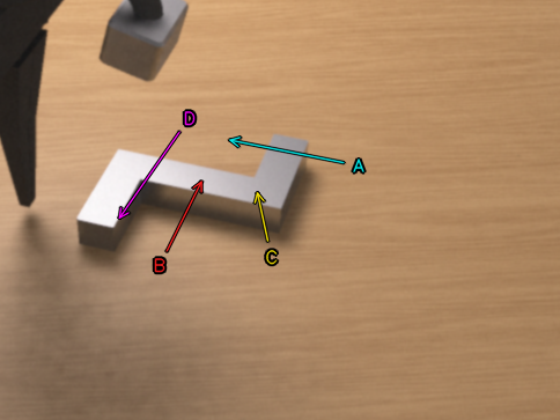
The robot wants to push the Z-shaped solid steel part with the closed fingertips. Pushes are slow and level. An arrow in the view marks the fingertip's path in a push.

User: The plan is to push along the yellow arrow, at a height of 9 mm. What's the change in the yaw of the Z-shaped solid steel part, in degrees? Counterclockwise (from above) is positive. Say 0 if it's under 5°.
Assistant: 18
